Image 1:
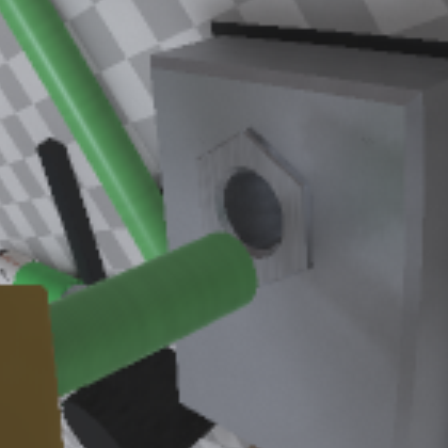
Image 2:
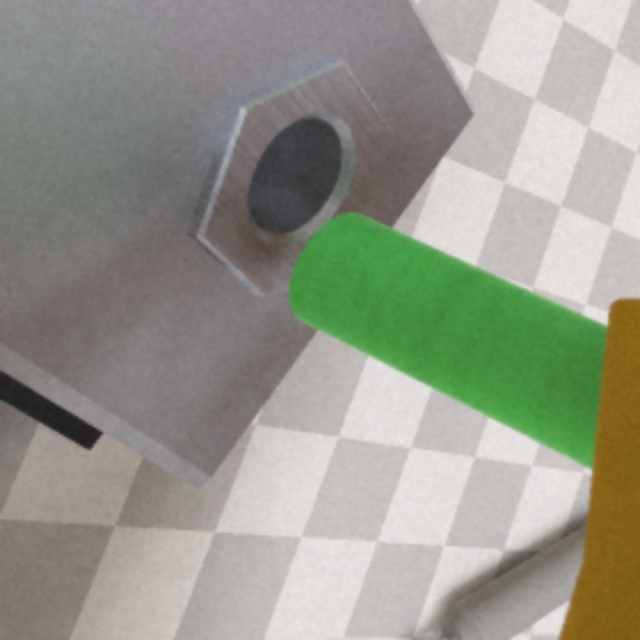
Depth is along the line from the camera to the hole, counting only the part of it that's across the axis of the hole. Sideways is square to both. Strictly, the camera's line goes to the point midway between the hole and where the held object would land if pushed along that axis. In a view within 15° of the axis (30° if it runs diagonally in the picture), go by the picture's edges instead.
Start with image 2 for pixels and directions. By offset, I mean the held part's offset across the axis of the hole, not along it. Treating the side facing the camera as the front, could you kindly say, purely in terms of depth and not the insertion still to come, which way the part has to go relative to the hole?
Toward the back
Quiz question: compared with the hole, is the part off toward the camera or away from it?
Toward it
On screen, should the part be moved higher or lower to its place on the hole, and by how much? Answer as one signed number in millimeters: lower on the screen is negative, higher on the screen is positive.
+6 mm
